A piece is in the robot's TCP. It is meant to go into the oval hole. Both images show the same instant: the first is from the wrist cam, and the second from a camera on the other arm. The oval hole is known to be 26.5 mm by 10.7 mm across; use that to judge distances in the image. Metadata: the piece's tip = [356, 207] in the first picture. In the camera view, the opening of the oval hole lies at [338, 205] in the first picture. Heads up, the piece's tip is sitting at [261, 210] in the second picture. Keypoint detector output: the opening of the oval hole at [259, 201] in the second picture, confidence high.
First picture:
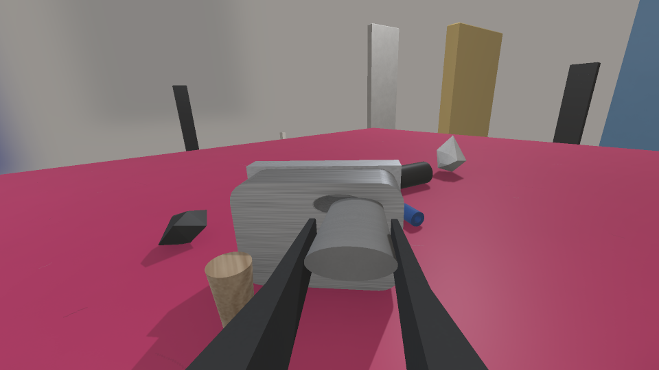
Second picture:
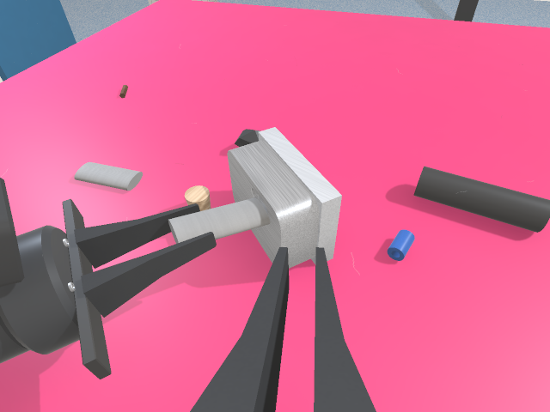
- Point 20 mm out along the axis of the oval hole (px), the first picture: [334, 222]
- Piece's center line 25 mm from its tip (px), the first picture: [354, 224]
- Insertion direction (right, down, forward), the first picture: [0.11, -0.32, 0.94]
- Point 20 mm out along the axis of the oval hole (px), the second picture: [232, 210]
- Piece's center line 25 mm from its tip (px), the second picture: [226, 219]
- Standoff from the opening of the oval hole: 2.5 mm
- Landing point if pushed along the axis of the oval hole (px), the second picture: [264, 209]
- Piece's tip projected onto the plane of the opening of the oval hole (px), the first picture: [356, 205]
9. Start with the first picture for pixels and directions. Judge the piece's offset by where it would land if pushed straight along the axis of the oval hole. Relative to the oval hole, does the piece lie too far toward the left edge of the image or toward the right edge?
It lies too far toward the right edge.
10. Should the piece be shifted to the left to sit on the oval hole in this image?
Yes
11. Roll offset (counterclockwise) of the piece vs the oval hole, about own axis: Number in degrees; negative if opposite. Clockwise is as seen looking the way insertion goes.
0.4
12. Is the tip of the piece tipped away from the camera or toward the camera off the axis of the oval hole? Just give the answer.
Away
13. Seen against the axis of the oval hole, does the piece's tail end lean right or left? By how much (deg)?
1.3° left
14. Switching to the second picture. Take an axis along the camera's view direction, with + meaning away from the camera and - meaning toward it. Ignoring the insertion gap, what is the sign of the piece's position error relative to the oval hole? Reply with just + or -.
-
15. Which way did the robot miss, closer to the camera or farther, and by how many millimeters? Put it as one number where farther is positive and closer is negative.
-5.9 mm
